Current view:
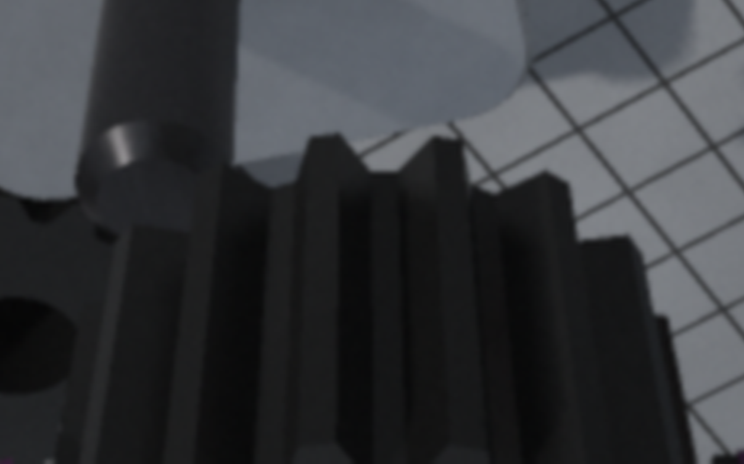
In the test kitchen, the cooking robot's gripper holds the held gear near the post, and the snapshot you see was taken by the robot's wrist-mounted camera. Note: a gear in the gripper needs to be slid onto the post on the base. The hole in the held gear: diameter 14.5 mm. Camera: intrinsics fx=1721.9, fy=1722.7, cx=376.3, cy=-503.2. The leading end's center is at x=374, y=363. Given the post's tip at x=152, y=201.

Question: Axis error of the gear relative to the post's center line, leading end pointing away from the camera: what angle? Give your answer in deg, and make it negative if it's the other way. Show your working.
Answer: If it were straight, the gear would be seen about 49° from end-on
It's seen about 49° from end-on
Its back end leans 49 - 49 = 0°
Answer: 0
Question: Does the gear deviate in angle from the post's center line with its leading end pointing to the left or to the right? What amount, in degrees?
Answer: 2° right
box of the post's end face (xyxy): [97, 158, 207, 242]
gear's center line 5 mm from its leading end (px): x=374, y=424
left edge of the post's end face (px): x=96, y=201
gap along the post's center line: 15.9 mm
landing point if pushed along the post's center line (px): x=365, y=194
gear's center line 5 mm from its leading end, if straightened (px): x=377, y=424
